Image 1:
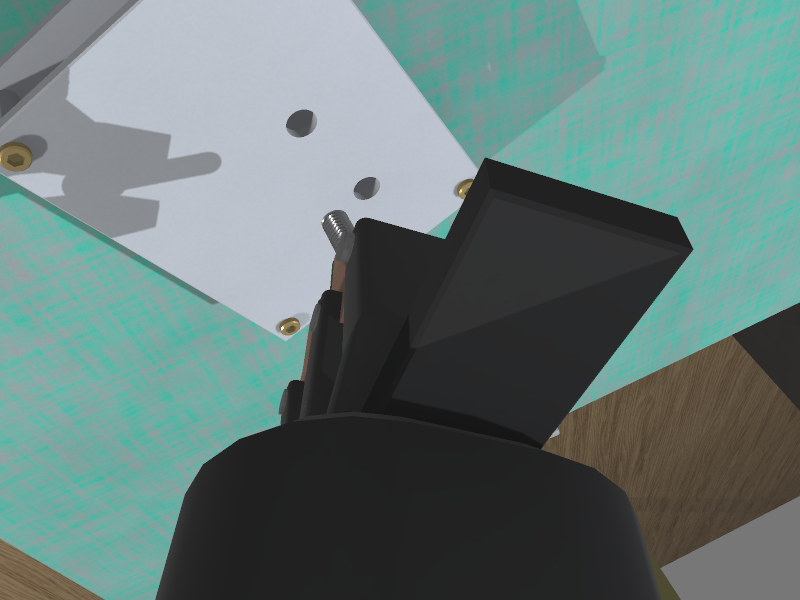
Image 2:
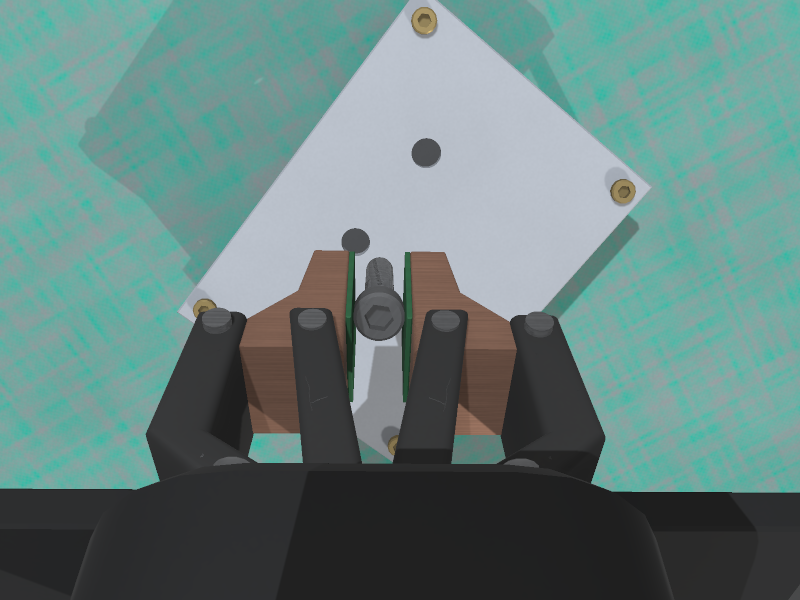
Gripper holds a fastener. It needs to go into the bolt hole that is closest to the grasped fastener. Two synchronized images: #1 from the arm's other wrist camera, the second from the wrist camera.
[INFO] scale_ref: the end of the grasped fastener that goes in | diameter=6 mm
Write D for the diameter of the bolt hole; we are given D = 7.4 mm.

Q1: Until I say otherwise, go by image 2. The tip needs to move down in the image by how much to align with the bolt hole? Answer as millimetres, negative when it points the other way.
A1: -0.1

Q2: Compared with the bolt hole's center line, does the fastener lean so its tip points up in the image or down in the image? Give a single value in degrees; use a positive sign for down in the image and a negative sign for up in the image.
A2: 0
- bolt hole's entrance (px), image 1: x=301, y=123
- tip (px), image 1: x=334, y=220
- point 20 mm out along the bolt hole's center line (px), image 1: x=331, y=177
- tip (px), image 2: x=379, y=269
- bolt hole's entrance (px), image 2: x=355, y=242
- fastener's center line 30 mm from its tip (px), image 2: x=379, y=312
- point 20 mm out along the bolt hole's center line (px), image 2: x=352, y=262
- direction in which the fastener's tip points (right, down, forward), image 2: [-0.02, -0.30, 0.95]
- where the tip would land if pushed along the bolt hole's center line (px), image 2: x=379, y=242
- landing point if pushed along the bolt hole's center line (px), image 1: x=295, y=146
